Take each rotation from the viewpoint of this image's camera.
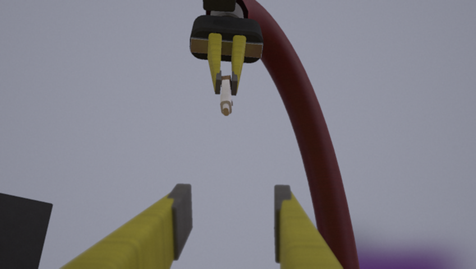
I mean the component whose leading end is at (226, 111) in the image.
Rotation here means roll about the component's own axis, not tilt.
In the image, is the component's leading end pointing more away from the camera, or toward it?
Toward

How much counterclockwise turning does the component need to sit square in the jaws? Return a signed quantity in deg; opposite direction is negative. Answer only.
-11
